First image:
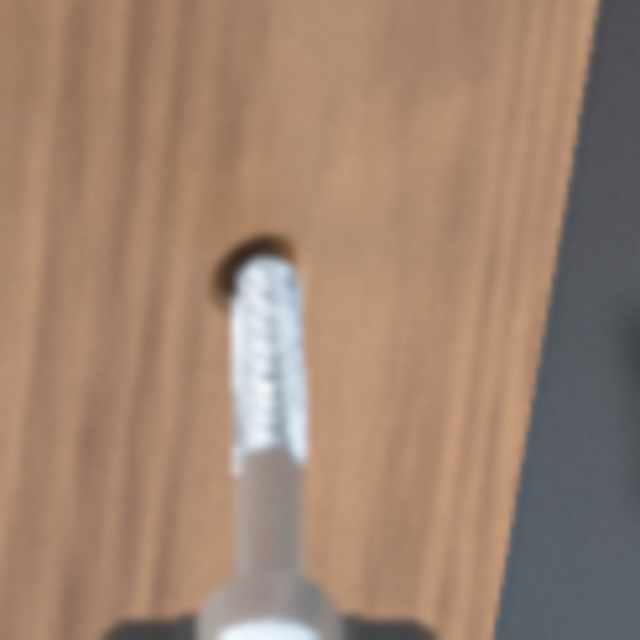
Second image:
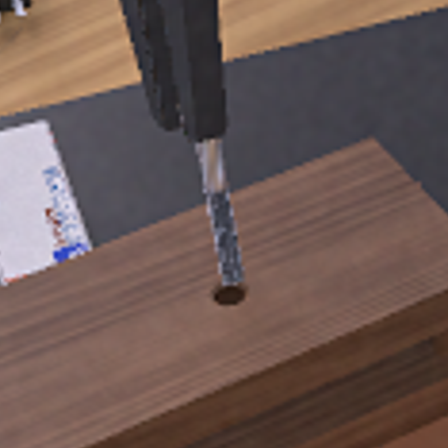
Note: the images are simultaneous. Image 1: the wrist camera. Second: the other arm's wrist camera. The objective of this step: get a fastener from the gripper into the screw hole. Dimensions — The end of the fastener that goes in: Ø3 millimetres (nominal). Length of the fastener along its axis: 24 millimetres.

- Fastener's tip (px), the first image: [269, 284]
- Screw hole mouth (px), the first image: [259, 275]
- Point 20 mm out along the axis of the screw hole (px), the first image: [414, 619]
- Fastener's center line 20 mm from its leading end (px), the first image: [270, 605]
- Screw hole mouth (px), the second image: [229, 293]
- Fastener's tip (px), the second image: [233, 280]
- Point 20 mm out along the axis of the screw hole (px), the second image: [205, 169]
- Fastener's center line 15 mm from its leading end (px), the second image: [213, 169]
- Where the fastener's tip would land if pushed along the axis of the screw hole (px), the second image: [235, 289]
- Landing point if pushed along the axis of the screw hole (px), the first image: [259, 260]
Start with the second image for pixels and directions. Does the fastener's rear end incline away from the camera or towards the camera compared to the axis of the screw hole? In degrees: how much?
Away, 20.3°
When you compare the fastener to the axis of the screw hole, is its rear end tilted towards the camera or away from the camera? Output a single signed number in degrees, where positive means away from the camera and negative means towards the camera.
20.3
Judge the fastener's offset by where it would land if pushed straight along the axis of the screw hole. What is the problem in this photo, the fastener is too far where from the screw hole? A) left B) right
B
